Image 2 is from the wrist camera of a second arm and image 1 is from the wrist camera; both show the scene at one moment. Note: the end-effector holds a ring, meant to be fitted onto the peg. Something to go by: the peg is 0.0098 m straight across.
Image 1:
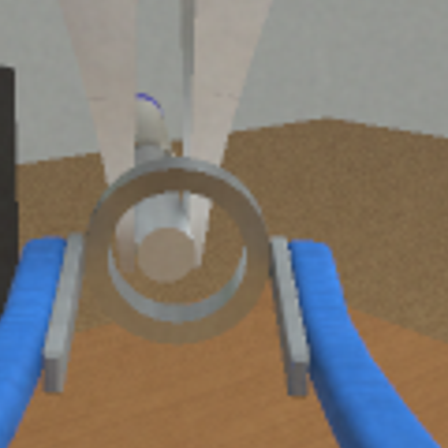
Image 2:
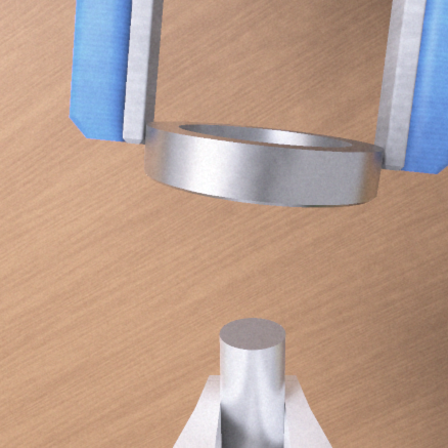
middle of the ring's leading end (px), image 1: [177, 242]
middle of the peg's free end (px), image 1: [166, 254]
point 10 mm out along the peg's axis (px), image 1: [172, 280]
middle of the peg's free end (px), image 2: [252, 332]
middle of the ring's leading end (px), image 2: [260, 180]
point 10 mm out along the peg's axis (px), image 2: [252, 268]
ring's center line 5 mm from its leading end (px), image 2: [265, 135]
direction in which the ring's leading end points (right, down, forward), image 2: [-0.10, 0.97, 0.21]
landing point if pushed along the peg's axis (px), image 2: [259, 382]
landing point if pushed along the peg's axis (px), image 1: [162, 182]

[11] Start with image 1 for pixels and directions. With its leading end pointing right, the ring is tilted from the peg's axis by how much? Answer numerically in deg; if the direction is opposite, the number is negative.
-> 6

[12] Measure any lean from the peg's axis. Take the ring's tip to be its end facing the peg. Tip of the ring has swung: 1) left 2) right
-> 2

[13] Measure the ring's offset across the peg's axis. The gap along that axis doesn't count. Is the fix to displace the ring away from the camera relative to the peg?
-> Yes
